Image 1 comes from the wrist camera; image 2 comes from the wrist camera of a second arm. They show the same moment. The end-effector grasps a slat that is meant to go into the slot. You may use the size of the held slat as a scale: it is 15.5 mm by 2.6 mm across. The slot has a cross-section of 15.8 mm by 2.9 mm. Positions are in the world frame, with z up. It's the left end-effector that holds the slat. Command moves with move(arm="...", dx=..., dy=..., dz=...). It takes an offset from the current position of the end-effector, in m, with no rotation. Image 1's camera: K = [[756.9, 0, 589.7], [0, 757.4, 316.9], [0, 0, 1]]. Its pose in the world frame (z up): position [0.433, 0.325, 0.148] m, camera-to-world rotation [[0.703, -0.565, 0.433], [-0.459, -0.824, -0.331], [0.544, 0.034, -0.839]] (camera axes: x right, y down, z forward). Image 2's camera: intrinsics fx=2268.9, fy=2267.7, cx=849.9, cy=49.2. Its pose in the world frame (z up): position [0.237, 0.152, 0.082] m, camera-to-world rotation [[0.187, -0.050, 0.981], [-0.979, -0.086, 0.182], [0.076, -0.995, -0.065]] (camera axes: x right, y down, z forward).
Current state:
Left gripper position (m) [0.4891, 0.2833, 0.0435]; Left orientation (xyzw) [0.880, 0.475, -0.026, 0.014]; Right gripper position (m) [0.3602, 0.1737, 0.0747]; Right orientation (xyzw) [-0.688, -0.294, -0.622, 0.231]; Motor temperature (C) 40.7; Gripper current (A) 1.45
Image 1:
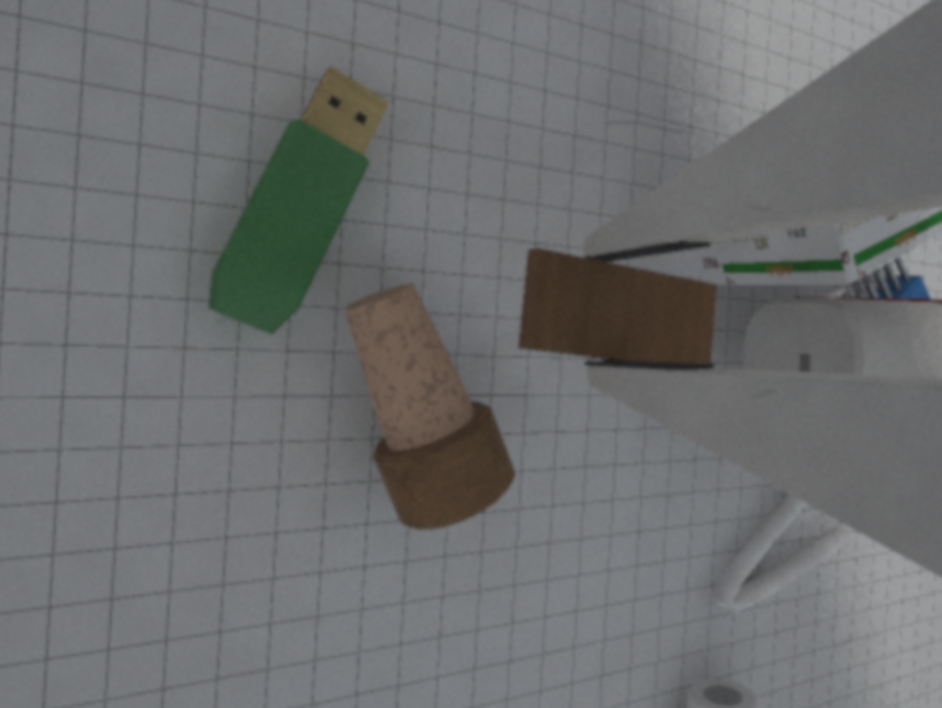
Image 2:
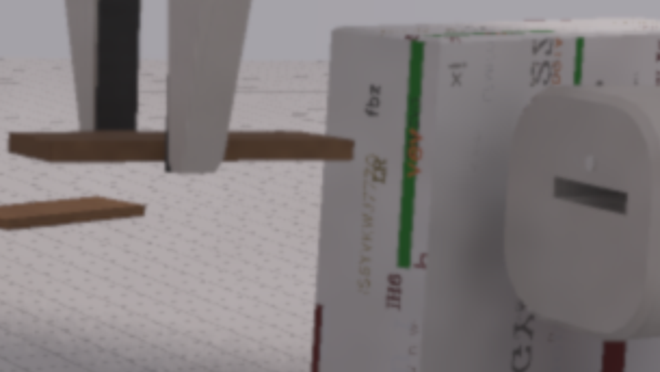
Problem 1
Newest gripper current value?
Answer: 1.45 A
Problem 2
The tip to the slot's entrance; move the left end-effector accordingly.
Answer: move(arm="left", dx=0.0182, dy=-0.0293, dz=-0.0056)
